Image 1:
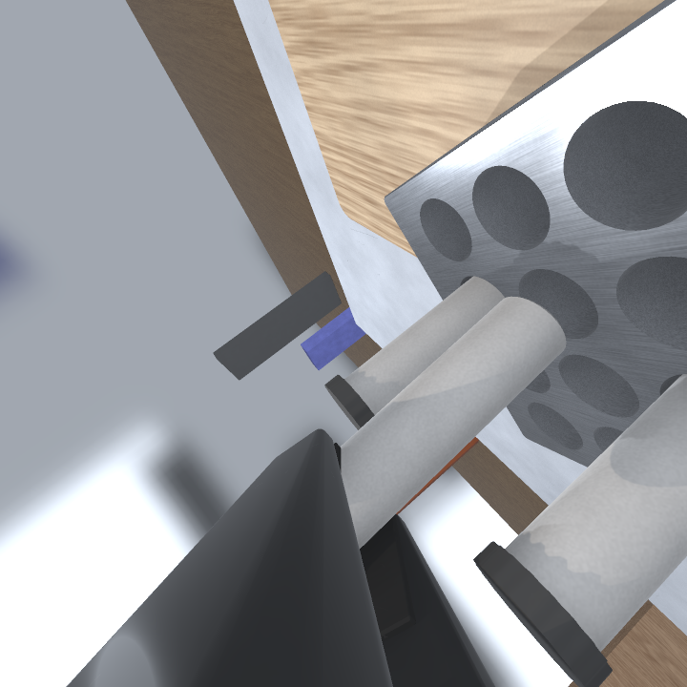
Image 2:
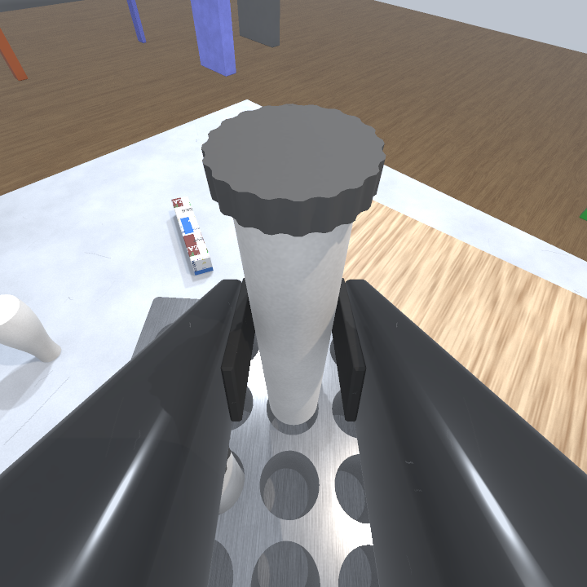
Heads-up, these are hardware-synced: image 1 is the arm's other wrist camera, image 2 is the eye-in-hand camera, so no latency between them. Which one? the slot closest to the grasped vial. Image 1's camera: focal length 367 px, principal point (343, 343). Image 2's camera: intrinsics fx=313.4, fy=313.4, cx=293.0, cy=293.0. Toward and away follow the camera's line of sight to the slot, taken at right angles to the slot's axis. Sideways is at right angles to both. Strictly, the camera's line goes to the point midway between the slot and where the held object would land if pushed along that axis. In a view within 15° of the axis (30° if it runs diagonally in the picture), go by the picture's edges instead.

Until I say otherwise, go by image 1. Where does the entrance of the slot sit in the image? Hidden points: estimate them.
(555, 304)

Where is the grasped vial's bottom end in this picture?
(532, 324)

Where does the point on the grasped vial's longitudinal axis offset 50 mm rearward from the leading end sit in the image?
(402, 445)

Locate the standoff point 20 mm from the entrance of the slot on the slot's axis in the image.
(505, 347)

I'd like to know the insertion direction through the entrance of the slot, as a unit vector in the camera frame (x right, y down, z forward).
[0.78, -0.61, 0.16]

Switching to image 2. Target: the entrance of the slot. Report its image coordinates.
(292, 407)

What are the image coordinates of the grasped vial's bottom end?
(293, 400)

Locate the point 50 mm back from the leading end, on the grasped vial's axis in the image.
(293, 349)

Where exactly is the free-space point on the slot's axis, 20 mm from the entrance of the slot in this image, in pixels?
(294, 392)

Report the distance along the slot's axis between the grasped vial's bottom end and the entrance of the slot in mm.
9 mm

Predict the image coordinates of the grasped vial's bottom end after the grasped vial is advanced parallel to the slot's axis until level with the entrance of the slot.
(292, 406)

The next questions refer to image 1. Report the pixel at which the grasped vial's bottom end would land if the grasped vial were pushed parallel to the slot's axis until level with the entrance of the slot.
(554, 304)

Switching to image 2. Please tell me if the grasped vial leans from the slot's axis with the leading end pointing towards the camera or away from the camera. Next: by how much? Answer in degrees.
0°

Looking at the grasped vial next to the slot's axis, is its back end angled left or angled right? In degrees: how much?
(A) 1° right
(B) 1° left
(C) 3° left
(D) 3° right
C

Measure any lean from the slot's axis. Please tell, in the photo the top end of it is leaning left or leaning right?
left
